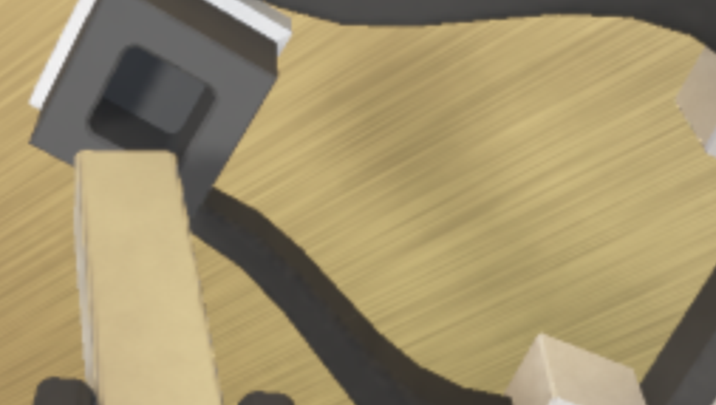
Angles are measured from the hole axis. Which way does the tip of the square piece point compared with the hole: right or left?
Left

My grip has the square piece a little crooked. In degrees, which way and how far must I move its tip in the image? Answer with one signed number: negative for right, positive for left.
-9.3°

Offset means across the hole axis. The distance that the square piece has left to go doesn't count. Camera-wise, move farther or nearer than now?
Nearer

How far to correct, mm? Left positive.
-1 mm

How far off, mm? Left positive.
1 mm

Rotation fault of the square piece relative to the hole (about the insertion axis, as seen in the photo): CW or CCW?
CCW

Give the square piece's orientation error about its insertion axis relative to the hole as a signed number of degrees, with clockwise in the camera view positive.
-25.1°

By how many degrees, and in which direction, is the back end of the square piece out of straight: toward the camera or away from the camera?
5.7°, away from the camera
